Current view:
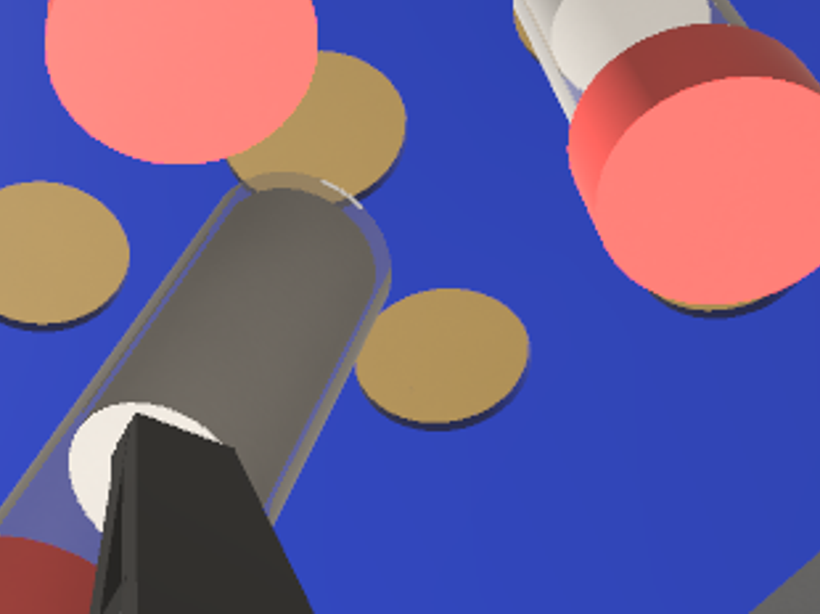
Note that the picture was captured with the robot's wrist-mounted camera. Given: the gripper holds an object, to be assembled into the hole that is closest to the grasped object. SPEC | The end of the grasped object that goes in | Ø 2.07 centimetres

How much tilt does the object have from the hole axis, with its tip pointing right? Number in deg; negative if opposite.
22

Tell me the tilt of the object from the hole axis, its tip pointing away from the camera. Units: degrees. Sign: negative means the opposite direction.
7

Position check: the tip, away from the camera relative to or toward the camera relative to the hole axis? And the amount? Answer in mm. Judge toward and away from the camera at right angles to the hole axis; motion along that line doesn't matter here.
Away, 1 mm

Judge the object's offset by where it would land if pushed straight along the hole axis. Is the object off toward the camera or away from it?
away

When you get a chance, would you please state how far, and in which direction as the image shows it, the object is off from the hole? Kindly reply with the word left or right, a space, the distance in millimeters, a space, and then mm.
left 4 mm

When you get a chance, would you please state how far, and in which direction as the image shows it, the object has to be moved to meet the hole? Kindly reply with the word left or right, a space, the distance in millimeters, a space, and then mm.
right 4 mm
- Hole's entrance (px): (314, 133)
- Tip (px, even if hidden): (301, 252)
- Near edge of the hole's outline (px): (299, 52)
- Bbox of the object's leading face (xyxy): [220, 176, 384, 326]
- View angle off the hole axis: 30°
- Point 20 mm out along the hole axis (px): (333, 223)
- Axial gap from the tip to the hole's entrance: 23 mm
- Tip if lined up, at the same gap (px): (336, 239)
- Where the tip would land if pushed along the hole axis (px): (282, 146)
